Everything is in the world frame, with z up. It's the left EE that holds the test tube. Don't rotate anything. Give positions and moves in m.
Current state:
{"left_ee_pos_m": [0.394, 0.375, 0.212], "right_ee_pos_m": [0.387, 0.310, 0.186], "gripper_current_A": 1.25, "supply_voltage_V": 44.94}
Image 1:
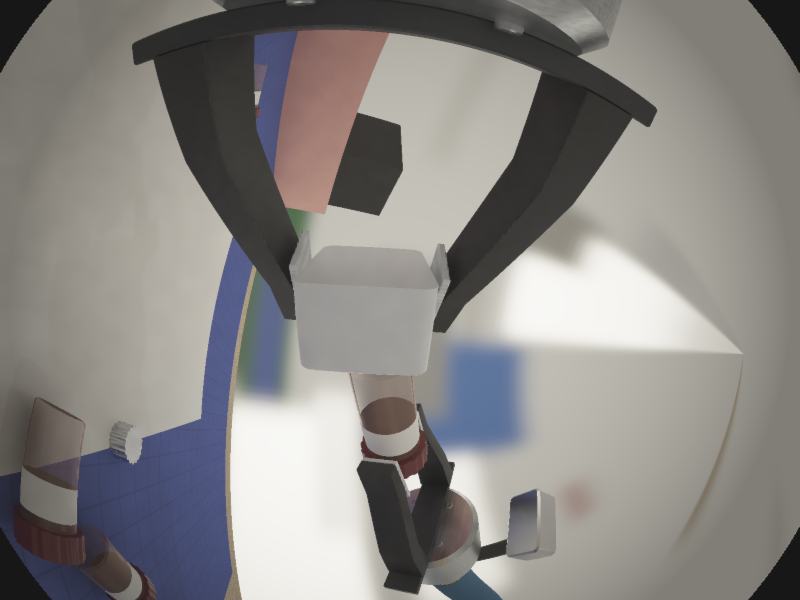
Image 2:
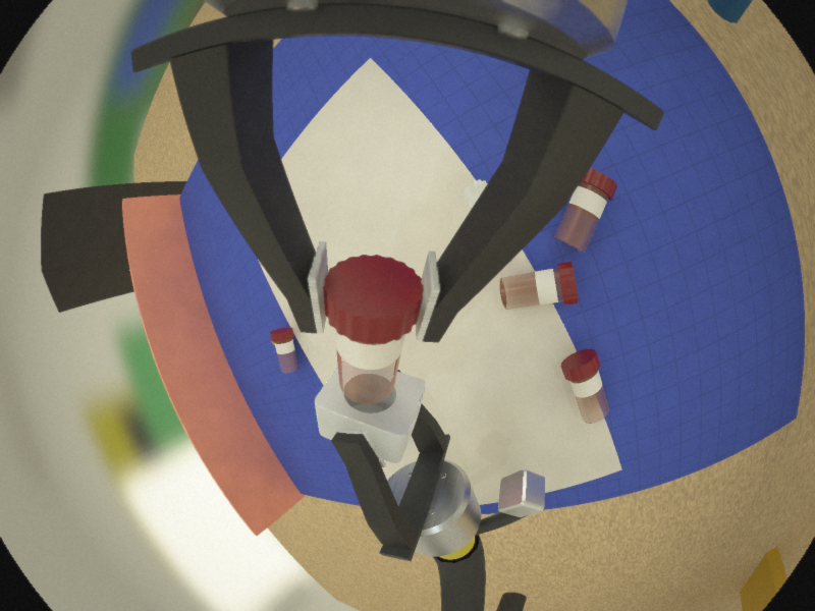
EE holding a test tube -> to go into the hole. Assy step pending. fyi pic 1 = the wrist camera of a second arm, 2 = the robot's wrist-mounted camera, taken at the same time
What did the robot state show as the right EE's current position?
[0.387, 0.310, 0.186]
